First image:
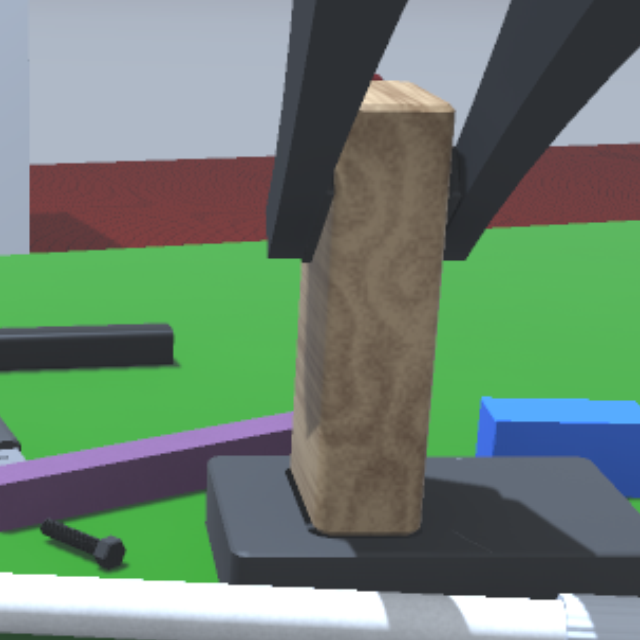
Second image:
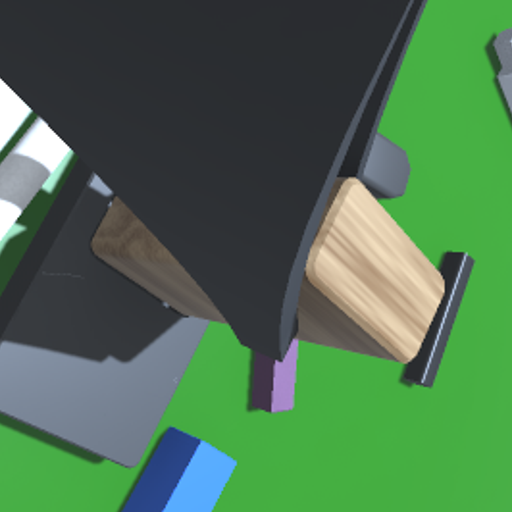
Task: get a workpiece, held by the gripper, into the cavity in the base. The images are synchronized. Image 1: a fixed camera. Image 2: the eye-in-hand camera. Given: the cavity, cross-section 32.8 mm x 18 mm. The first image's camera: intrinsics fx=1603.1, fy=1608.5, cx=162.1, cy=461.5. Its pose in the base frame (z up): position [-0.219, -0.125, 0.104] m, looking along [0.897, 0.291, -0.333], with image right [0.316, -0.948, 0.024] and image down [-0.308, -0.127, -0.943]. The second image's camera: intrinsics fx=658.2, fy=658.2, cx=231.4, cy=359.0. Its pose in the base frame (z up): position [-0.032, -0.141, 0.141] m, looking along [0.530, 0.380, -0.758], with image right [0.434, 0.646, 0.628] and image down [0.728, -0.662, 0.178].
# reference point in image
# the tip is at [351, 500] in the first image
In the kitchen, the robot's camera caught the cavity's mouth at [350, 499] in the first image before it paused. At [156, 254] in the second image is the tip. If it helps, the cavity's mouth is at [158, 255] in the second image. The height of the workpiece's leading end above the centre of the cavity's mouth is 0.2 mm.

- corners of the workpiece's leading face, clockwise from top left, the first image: [293, 468], [380, 469], [416, 534], [320, 534]
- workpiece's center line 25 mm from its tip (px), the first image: [362, 351]
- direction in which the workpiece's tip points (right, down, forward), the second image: [-0.63, -0.18, 0.76]
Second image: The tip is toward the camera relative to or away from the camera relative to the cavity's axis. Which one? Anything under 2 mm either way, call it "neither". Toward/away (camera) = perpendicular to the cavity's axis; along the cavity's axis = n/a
neither
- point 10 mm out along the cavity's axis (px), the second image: [183, 257]
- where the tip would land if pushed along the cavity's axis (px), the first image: [351, 501]
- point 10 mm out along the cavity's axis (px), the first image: [354, 441]
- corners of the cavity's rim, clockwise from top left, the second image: [122, 178], [222, 258], [190, 322], [83, 250]
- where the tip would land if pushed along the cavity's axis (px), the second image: [156, 254]
